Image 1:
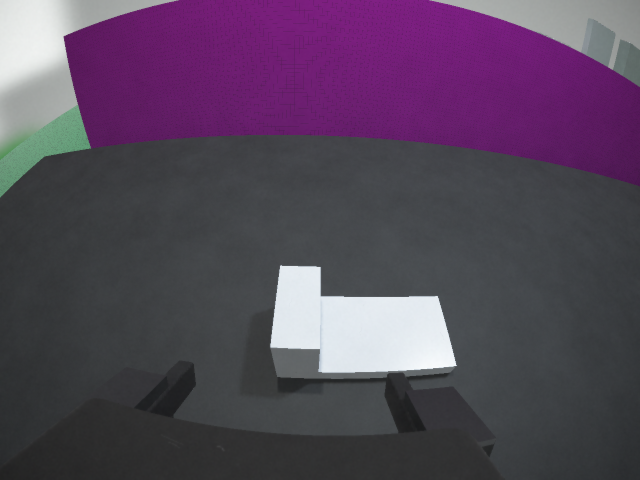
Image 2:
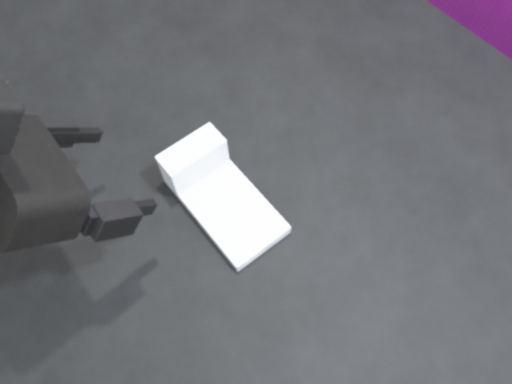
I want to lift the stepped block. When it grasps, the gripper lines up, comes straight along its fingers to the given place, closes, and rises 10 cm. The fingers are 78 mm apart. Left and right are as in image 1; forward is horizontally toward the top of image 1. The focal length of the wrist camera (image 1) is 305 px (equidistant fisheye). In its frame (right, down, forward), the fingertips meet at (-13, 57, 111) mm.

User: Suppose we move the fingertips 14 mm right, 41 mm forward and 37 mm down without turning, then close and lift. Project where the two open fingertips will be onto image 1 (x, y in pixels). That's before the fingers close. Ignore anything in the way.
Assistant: (252, 336) and (387, 341)

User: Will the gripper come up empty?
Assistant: No.

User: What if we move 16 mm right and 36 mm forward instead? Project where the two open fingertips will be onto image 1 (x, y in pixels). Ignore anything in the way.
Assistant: (244, 306) and (408, 311)

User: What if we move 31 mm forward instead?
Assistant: (209, 314) and (377, 322)
